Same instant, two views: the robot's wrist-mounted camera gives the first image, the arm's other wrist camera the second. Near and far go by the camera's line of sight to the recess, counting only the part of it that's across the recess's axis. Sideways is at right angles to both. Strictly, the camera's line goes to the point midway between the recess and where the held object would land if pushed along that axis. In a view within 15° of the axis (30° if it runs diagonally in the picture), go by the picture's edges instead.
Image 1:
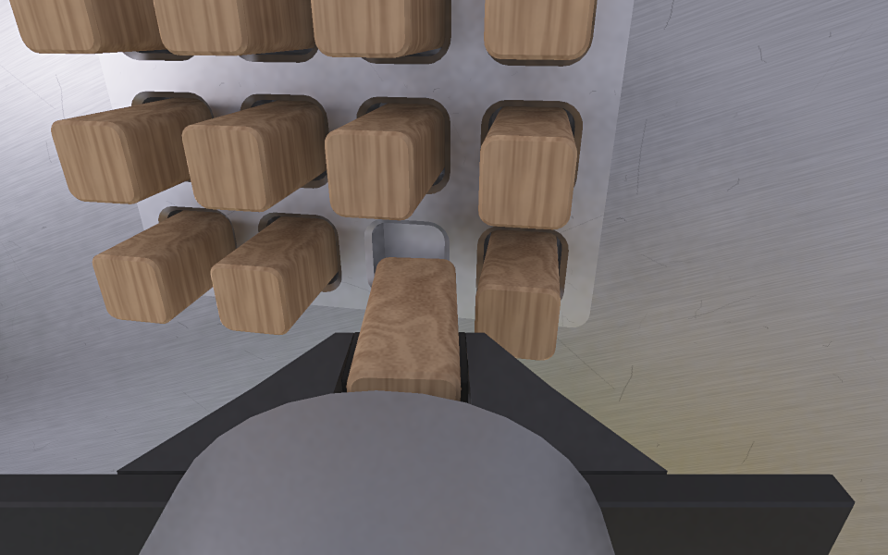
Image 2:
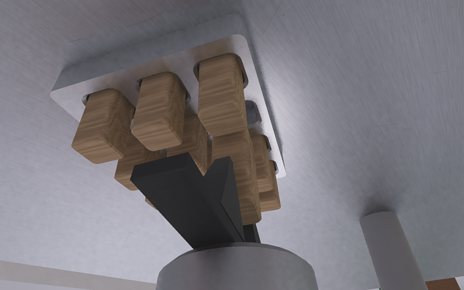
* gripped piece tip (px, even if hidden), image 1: (416, 291)
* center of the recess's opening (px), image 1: (407, 261)
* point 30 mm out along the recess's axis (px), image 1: (382, 302)
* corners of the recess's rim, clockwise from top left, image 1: (369, 223), (443, 228), (443, 296), (373, 291)
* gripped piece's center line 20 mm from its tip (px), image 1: (412, 329)
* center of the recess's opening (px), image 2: (239, 117)
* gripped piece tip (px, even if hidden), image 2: (233, 141)
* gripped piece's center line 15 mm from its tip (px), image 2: (234, 158)
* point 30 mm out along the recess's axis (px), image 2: (242, 152)
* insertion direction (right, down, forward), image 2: [-0.05, -0.80, 0.59]
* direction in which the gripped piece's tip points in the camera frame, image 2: [-0.03, -0.69, 0.72]
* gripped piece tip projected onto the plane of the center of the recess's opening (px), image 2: (231, 109)
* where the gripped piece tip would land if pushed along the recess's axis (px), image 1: (433, 254)
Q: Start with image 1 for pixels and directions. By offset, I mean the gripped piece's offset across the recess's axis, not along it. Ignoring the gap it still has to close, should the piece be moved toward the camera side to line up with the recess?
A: No
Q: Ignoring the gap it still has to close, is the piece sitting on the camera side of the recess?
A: Yes
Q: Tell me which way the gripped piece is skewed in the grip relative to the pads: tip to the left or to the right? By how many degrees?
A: 0 deg
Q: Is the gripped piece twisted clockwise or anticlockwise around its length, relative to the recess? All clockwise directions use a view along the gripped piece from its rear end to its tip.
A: clockwise
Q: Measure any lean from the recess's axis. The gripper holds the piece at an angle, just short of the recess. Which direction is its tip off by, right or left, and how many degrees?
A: Left, 9 degrees
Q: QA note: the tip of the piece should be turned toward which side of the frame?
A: Right
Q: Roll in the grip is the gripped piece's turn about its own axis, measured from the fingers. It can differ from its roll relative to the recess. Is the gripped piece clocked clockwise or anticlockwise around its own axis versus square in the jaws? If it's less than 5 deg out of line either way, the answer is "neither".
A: neither
